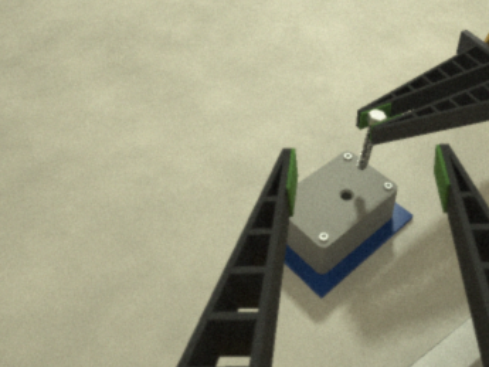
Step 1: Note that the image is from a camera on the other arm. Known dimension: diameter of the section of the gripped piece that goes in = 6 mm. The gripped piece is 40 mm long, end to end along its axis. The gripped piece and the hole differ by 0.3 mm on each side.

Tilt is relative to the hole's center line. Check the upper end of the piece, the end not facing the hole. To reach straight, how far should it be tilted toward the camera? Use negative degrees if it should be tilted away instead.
4°

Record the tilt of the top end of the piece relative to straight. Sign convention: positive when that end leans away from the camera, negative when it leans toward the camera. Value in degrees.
4°

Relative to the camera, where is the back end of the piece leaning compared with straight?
Away from the camera

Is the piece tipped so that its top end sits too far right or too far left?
right

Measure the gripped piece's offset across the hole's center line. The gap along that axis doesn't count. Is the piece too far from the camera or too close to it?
Too far from the camera, by 10 mm.

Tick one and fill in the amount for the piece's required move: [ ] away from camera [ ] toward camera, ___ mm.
Toward camera, 10 mm

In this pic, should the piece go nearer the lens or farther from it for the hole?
Nearer

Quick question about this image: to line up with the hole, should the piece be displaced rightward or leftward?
It should be displaced leftward.

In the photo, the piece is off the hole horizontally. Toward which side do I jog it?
The left side

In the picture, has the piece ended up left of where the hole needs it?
No
